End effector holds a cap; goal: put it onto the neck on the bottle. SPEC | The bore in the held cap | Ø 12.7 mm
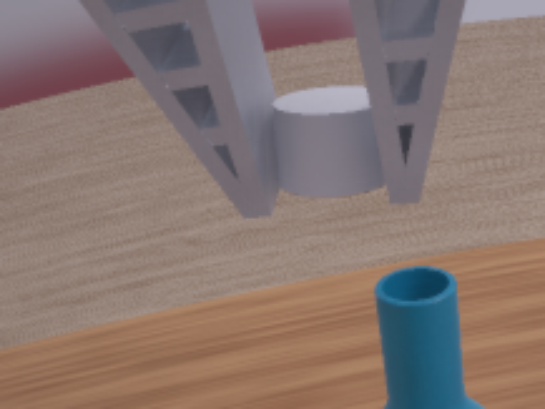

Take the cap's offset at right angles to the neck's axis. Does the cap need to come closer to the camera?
Yes.
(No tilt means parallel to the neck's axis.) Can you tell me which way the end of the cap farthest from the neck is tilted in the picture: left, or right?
Right
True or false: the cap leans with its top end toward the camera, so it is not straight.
False
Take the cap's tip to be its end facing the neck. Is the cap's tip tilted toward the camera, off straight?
Yes.
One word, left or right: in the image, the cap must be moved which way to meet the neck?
right
